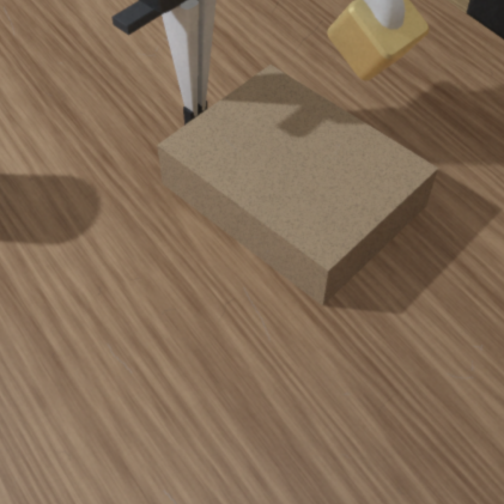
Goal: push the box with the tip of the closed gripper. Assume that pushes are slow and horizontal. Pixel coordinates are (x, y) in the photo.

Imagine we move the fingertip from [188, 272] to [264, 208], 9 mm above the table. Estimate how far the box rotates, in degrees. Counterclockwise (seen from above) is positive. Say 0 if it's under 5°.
0
